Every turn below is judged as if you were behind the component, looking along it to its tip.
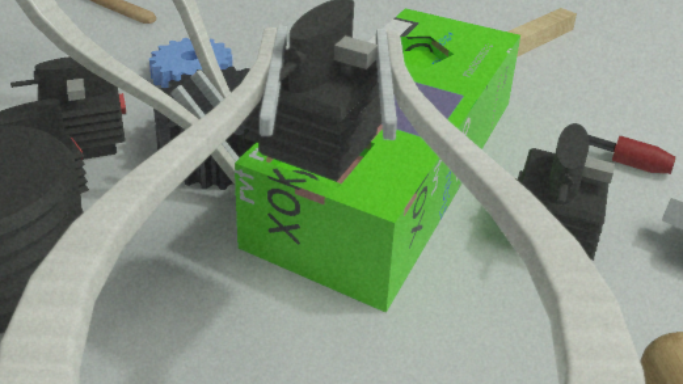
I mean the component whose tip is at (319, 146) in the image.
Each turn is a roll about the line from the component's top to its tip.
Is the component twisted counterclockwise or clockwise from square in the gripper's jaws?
clockwise
